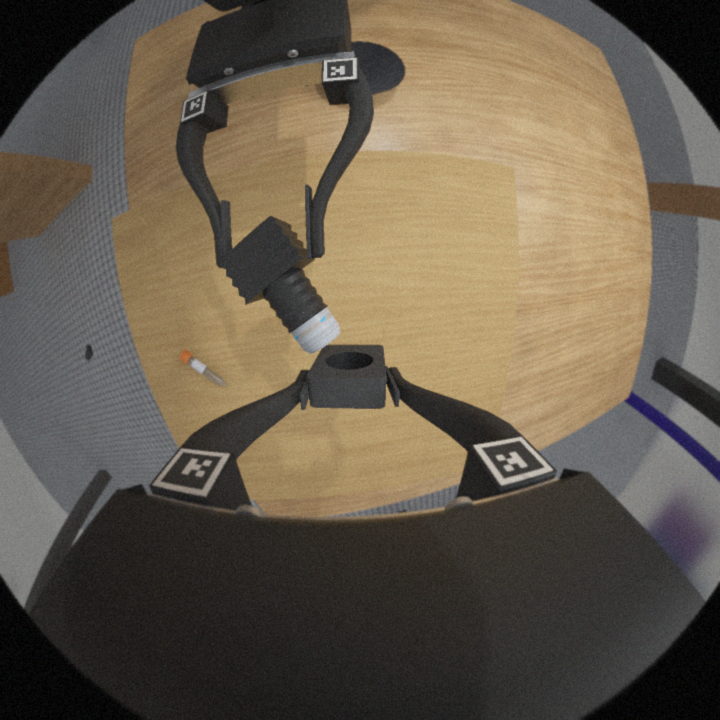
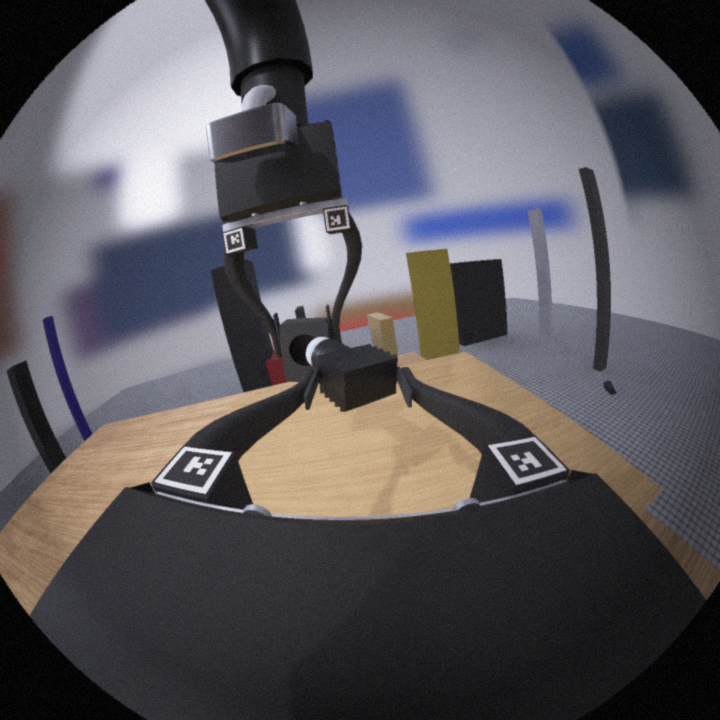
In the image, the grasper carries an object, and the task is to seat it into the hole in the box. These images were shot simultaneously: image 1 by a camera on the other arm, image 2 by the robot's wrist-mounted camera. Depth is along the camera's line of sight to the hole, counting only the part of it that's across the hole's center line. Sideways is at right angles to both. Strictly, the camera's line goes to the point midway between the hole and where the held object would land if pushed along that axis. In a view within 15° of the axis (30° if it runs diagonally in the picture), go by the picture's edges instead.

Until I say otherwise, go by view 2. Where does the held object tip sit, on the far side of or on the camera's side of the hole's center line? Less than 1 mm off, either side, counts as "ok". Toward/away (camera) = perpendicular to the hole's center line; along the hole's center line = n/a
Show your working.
View 2: leading end at x=318, y=350, hole at x=304, y=350
View 1: leading end at x=324, y=343, hole at x=349, y=360
Let g be the gap along the axis, d the offset away from view 2's camera, and s the offset to the right in view 2
s ≈ 8.9 mm
In view 2 it looks -4.7 mm out along the axis: 0.35 g + 0.94 d - 0.06 s = -4.7
In view 1 it looks 9.0 mm out along the axis: 0.93 g + 0.29 d + 0.22 s = 9.0
Solving: g = 10.1 mm, d = -8.2 mm
Answer: camera's side
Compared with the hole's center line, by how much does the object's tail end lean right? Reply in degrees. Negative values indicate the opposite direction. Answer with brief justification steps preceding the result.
Leading end at x=318, y=350
50 mm back along its center line: x=356, y=374
If it were straight, that would be at x=306, y=378
The difference has a component of 43.5 px right
At about 1.82 px/mm, that's 43.5 / 1.82 = 23.9 mm
Its tail end leans asin(23.9 / 50) = 29° that way, so its leading end points left
Answer: 29
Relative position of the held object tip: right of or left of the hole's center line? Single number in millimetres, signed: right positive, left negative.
8.9
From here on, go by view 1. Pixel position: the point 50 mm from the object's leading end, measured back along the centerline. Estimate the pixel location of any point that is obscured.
x=268, y=262
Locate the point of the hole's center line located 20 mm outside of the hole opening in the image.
x=348, y=322
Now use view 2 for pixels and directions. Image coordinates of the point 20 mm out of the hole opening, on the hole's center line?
x=299, y=359
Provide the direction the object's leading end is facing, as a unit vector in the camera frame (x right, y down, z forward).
[-0.56, -0.28, 0.78]
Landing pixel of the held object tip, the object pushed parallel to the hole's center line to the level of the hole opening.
x=320, y=346
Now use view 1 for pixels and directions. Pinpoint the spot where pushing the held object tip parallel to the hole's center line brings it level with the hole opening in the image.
x=326, y=361
